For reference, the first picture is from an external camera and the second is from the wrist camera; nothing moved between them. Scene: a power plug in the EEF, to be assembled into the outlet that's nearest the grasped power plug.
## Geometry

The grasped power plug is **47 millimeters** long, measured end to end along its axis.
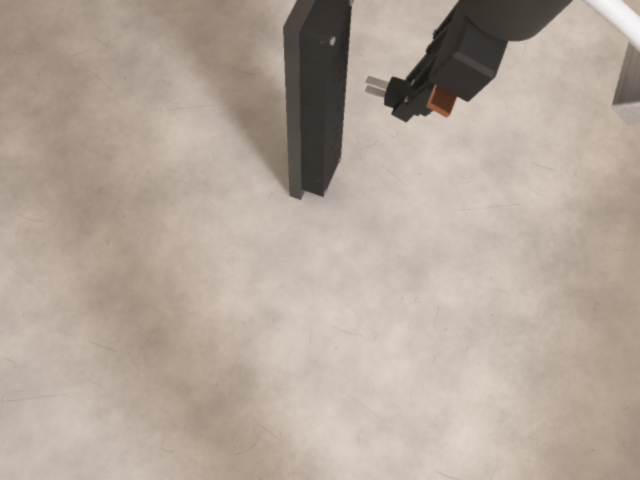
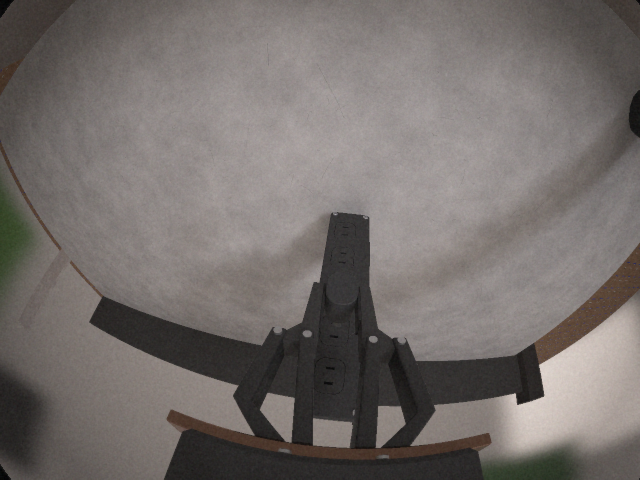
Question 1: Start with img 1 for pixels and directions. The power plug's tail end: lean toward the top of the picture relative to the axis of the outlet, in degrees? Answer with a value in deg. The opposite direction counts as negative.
0

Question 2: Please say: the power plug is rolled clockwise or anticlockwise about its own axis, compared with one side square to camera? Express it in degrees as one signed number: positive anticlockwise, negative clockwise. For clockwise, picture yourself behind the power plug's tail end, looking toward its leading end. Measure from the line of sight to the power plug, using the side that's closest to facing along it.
-34

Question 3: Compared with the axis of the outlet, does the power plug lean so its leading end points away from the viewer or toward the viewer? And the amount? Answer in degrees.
away, 1 degree

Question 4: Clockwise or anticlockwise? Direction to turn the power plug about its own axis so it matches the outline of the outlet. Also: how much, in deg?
clockwise, 2 degrees

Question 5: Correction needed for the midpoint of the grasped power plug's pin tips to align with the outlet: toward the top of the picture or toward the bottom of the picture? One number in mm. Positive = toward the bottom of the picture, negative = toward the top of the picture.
-0.1
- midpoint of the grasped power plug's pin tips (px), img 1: (366, 83)
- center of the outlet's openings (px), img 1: (339, 75)
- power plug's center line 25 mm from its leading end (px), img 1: (396, 93)
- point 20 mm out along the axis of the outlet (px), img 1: (363, 82)
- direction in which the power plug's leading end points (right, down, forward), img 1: [-0.93, -0.33, 0.16]
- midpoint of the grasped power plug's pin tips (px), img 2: (336, 318)
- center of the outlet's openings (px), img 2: (334, 329)
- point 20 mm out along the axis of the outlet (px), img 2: (336, 320)
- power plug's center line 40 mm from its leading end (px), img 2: (341, 292)
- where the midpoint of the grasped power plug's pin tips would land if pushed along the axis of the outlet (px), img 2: (334, 329)
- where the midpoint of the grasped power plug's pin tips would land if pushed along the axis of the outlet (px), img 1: (339, 75)
